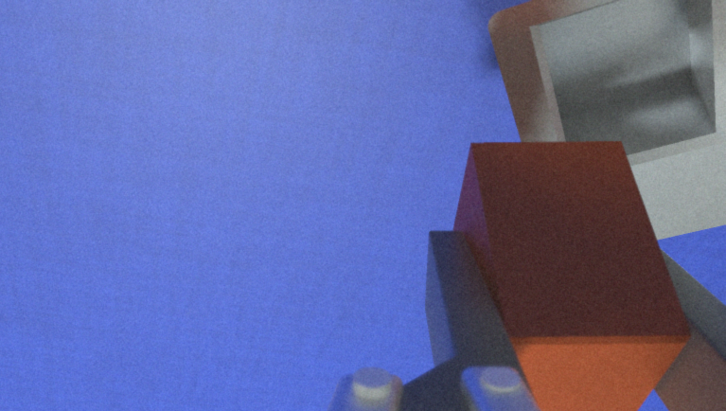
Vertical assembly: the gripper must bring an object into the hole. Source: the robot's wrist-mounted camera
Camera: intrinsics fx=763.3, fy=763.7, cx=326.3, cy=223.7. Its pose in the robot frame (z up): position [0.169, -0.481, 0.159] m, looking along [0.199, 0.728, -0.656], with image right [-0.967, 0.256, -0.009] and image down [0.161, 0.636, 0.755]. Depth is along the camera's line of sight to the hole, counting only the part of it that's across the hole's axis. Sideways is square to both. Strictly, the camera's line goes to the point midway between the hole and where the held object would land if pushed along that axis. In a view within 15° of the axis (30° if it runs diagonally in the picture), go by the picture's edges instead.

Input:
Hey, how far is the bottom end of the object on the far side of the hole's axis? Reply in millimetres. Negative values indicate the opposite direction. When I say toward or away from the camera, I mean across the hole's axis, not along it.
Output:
5.1

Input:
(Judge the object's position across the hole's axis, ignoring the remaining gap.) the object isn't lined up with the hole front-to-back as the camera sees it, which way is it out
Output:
back, away from the camera

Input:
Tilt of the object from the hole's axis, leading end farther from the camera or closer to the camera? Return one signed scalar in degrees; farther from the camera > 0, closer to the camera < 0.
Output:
-2

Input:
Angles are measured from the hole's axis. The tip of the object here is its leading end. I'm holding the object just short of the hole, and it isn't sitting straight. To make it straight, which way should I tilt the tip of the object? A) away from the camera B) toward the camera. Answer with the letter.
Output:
A

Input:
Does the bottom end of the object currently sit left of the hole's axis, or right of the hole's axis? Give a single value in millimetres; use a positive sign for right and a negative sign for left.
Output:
-25.7

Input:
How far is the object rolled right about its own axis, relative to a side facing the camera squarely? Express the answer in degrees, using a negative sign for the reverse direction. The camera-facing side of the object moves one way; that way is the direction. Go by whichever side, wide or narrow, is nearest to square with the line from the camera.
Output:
19

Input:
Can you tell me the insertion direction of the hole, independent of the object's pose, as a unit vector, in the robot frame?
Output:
[0.00, 0.00, -1.00]

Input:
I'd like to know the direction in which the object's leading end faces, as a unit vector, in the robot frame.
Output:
[0.01, -0.04, -1.00]

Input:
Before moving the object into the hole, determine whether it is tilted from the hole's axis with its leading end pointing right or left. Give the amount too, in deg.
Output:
0°

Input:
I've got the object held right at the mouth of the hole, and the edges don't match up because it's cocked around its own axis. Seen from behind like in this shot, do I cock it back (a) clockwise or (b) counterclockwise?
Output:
b

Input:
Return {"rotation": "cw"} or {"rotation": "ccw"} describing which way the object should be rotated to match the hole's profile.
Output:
{"rotation": "ccw"}

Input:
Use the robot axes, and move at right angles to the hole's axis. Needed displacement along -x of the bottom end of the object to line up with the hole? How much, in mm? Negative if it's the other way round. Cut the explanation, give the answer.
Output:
24.4

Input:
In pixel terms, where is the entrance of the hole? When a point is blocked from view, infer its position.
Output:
(635, 88)

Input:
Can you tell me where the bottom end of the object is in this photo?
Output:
(524, 206)

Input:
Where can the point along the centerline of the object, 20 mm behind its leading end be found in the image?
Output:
(544, 292)

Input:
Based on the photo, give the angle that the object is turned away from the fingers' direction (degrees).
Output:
30

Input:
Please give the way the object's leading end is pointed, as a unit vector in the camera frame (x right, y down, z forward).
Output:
[-0.01, -0.78, 0.63]

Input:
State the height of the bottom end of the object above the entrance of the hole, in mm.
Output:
16.9

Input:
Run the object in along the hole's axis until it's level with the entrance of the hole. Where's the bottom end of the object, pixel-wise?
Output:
(511, 146)
